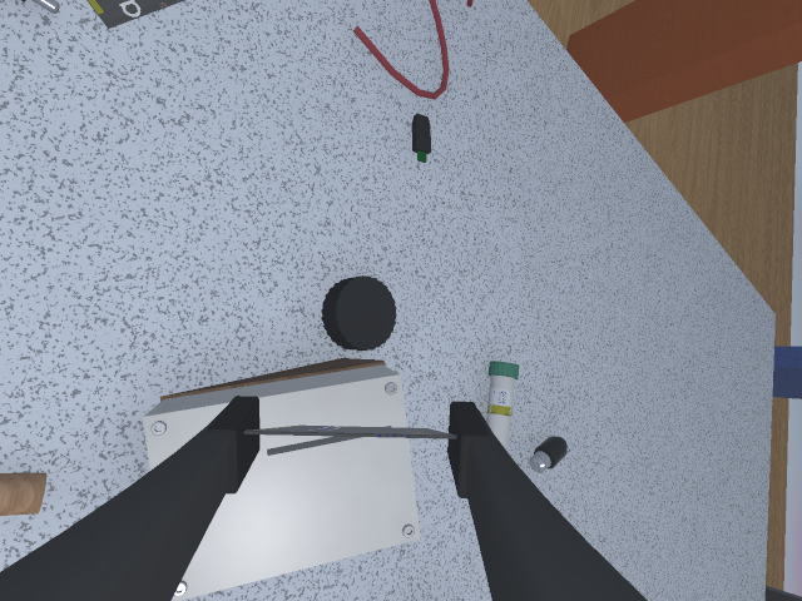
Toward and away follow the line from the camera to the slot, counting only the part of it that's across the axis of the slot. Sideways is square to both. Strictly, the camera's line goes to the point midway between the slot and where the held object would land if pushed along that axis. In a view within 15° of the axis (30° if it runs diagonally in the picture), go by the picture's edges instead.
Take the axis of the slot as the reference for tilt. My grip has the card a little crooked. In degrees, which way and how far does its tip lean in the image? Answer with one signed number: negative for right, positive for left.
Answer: -4°
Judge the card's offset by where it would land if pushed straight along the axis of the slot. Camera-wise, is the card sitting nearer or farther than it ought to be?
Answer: nearer
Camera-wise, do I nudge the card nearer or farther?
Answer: farther
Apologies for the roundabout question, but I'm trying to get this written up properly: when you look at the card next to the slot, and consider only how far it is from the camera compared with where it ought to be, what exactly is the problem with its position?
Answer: It's too close to the camera
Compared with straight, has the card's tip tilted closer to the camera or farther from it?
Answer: Farther from the camera.
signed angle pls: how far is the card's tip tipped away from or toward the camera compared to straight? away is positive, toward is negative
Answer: +17°
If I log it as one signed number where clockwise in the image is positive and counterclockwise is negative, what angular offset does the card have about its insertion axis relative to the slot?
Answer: 10°
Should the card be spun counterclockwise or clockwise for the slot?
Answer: Counterclockwise
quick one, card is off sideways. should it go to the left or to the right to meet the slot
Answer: to the left
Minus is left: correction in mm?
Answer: -14.3 mm
